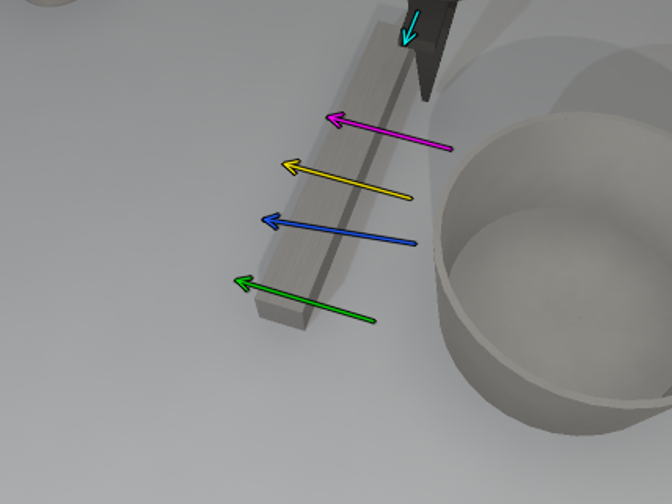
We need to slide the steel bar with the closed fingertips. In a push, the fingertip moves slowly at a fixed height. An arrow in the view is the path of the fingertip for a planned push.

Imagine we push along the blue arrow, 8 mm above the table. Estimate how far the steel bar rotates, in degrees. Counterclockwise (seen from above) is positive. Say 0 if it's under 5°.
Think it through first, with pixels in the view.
The push goes from [414, 243] to [264, 219].
In the view, it goes mostly left.
The center of mass is at [344, 161].
The push's line passes below the center of mass.
Pushing left, below the center of mass, turns it clockwise.
Answer: -25
